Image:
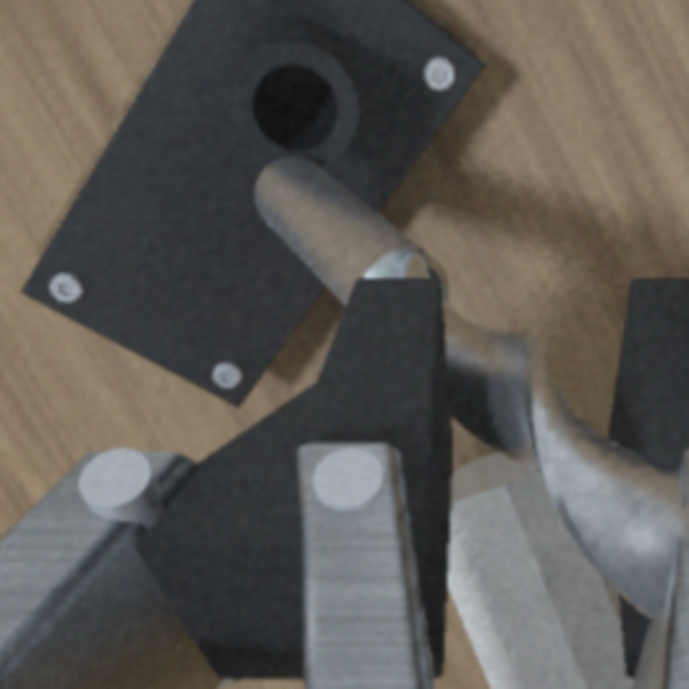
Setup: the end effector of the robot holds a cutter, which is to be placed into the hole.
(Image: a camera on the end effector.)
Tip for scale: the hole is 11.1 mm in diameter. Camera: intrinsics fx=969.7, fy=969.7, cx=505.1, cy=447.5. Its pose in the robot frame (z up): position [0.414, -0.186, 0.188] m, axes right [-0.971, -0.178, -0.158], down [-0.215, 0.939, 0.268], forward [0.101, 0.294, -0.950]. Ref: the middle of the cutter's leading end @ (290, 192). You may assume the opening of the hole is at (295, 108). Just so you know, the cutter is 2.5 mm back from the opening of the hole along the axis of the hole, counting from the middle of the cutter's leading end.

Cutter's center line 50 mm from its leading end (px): (439, 328)
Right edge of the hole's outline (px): (337, 106)
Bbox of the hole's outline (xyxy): [252, 64, 337, 151]
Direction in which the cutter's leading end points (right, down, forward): [-0.46, -0.46, 0.76]
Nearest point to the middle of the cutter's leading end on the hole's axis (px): (295, 113)
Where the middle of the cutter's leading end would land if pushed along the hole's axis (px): (290, 187)
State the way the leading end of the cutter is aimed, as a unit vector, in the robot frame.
[0.62, -0.13, -0.77]
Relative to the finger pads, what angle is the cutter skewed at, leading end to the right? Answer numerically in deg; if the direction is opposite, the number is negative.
-27
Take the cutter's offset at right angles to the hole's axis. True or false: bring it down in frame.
False
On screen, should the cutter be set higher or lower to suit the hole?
higher
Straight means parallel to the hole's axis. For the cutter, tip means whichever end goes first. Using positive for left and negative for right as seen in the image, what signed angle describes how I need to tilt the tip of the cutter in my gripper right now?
-16°
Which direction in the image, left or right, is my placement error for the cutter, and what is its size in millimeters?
Left, 1.9 mm
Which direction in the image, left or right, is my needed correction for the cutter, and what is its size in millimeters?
Right, 1.9 mm
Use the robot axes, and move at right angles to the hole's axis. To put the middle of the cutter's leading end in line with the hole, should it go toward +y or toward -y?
-y
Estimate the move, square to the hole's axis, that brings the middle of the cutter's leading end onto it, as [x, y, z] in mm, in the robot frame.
[-0.4, -10.3, 2.2]
